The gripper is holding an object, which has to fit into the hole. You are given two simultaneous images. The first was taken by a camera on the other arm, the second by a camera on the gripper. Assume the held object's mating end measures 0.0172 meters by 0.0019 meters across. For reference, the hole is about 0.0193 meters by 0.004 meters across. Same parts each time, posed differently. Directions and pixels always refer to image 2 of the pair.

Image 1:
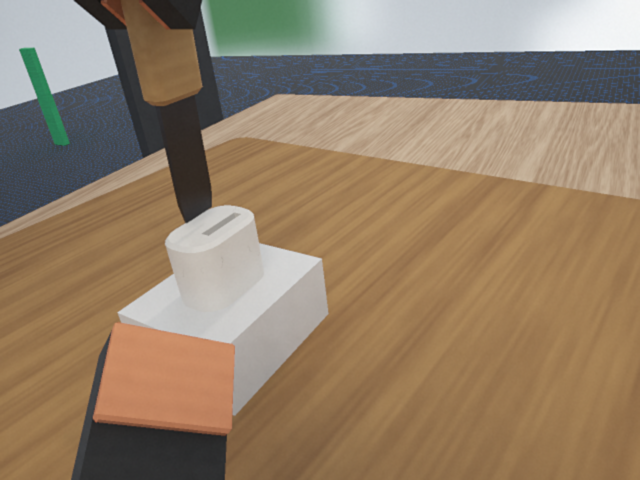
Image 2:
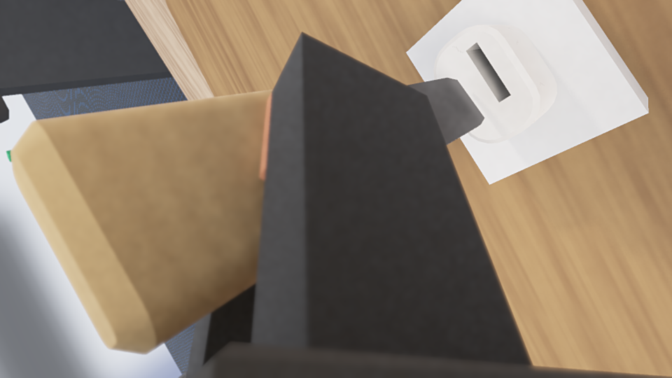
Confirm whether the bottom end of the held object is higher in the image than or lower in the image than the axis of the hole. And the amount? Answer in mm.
Lower, 6 mm

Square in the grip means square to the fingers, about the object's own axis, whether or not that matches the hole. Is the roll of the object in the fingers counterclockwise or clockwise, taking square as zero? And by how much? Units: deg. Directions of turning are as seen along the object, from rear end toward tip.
Clockwise, 8 degrees

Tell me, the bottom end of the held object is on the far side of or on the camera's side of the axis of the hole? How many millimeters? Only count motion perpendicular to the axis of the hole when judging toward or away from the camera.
Far side, 6 mm

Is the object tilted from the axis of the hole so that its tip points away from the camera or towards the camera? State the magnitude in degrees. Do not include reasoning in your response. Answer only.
Away, 3 degrees

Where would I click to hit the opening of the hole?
[488, 72]

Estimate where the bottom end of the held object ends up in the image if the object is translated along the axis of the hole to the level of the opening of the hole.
[474, 97]

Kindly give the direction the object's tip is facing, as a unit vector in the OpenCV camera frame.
[0.60, -0.31, 0.74]

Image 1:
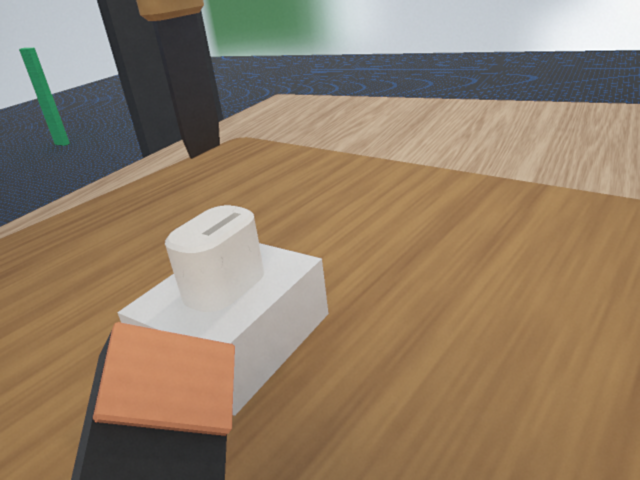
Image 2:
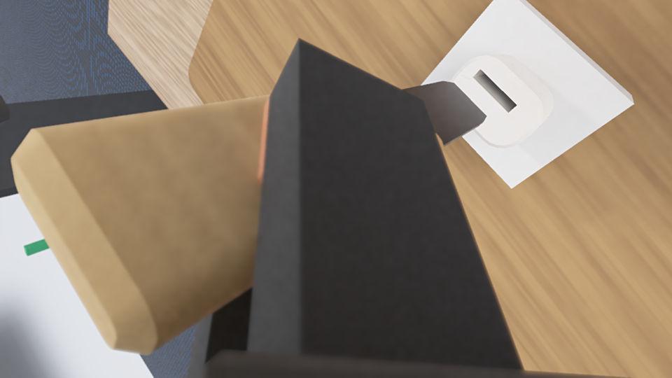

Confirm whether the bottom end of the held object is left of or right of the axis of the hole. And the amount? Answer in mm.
0 mm

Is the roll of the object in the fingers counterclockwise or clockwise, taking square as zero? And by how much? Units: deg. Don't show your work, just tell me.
0 degrees

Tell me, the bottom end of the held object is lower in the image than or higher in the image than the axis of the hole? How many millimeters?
0 mm

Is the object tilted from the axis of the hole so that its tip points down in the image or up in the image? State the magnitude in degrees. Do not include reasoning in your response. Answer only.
0 degrees

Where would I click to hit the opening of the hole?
[494, 90]

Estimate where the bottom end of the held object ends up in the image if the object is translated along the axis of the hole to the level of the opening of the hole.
[494, 90]

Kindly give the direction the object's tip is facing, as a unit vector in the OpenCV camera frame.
[0.60, -0.31, 0.74]

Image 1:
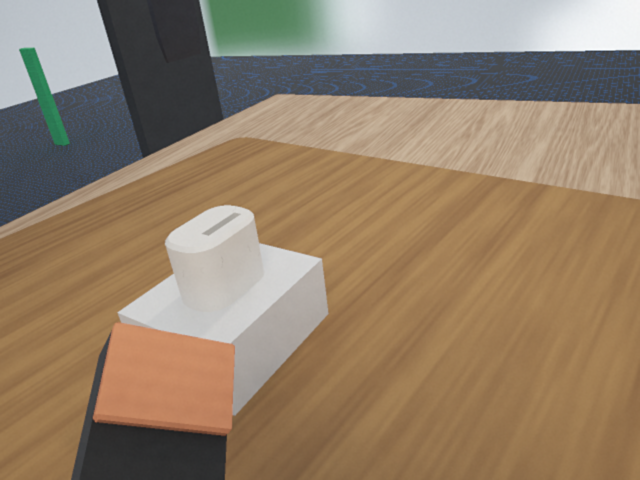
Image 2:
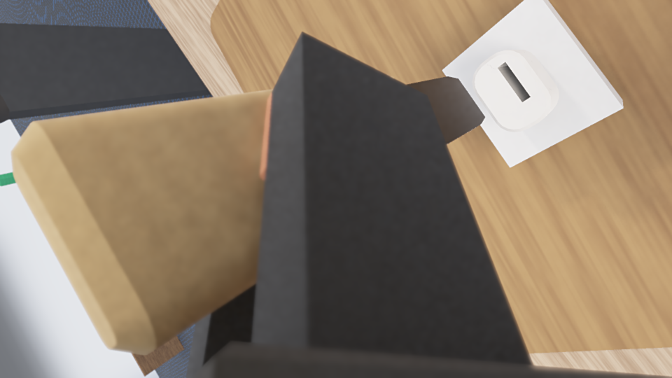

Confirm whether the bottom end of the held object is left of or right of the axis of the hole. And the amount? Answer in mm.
0 mm

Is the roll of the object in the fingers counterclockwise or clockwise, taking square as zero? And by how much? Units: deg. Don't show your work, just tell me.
Clockwise, 9 degrees

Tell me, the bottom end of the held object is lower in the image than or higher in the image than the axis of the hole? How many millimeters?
0 mm

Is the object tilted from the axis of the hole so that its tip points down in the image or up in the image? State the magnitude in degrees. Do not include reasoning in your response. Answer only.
0 degrees

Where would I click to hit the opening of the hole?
[513, 82]

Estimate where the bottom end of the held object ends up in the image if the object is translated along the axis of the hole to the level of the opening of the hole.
[514, 82]

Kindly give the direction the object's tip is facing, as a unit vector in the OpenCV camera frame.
[0.61, -0.31, 0.73]
